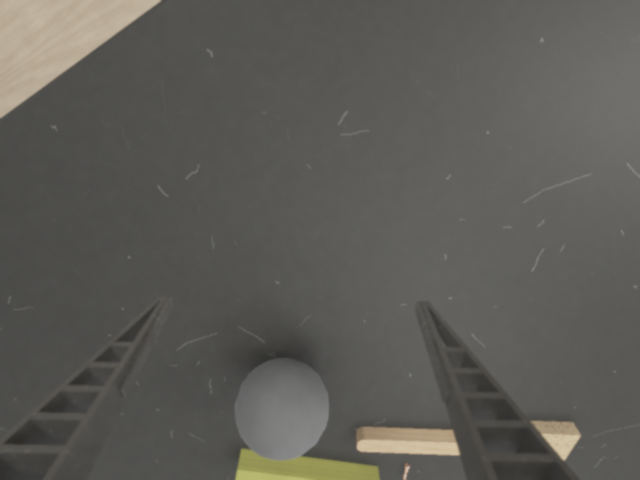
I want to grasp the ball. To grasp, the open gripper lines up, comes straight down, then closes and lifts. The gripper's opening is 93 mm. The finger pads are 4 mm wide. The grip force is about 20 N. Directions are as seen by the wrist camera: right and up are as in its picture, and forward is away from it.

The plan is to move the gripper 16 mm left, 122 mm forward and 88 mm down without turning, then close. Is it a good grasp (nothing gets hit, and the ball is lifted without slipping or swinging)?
Yes

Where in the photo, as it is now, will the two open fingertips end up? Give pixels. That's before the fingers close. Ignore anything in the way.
(217, 398) and (349, 400)

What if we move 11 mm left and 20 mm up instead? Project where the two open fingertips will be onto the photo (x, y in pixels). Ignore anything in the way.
(144, 249) and (386, 253)

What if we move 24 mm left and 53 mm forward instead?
(167, 285) and (344, 287)
